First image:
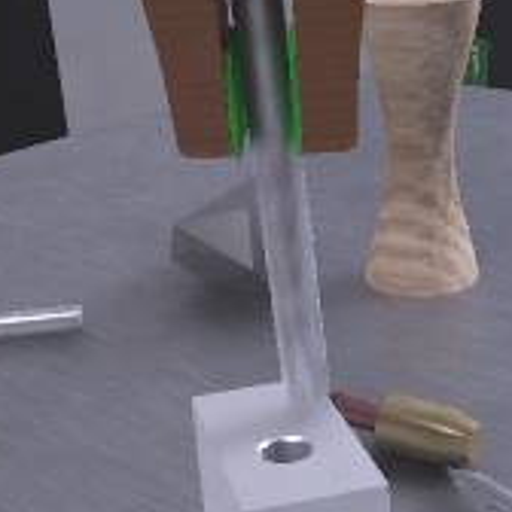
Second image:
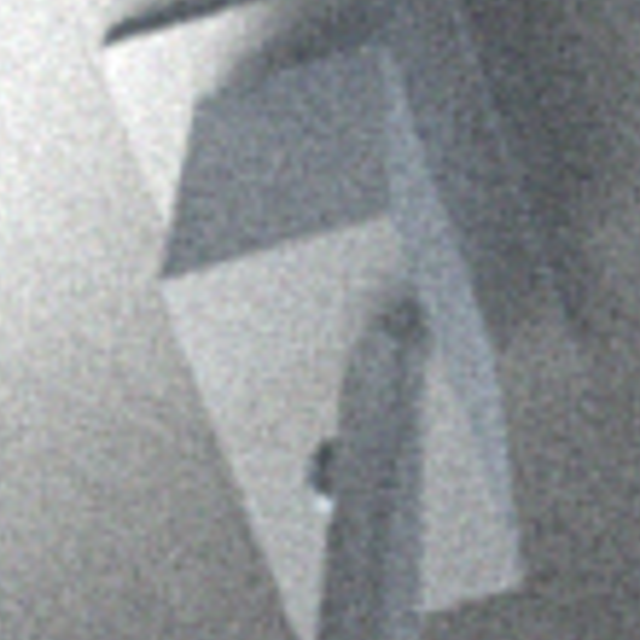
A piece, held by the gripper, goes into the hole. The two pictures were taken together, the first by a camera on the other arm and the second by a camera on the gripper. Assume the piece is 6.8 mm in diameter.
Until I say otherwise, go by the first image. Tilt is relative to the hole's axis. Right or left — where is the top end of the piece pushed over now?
It is pushed over to the left.

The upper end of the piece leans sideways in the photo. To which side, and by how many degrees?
Left, 3°

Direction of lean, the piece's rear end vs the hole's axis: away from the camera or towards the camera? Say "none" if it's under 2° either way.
none

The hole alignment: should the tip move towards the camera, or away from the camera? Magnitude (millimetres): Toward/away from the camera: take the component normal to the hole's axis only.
11.6 mm towards

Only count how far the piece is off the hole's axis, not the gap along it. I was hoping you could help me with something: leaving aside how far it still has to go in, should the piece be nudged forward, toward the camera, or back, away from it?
forward
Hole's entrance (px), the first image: (286, 449)
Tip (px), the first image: (307, 391)
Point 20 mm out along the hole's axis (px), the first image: (275, 317)
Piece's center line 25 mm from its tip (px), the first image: (286, 230)
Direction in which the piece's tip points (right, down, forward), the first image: [0.12, 0.87, 0.48]
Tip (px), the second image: (386, 369)
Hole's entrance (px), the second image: (353, 475)
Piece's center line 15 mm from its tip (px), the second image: (377, 492)
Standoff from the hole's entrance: 3.1 mm
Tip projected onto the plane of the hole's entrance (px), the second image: (385, 347)
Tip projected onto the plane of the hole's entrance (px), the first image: (308, 410)

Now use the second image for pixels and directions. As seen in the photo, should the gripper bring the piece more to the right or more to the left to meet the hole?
It should bring it more to the left.
